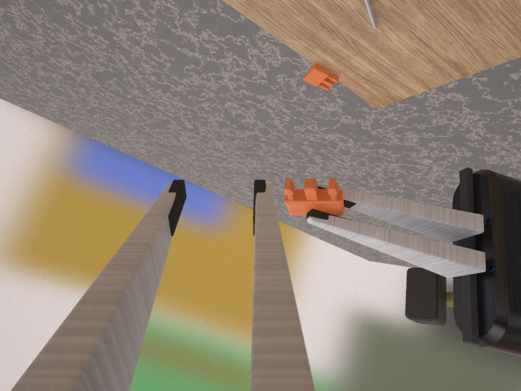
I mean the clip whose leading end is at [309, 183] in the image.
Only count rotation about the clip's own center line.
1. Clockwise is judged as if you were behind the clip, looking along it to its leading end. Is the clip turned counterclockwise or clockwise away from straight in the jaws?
Clockwise
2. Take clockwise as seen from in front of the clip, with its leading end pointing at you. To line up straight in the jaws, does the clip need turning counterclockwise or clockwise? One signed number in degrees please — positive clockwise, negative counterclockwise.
5.5
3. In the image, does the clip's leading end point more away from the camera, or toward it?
Toward
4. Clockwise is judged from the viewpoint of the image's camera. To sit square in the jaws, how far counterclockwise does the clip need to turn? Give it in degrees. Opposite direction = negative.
-5.5
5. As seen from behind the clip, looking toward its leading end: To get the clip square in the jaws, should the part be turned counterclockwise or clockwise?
Counterclockwise
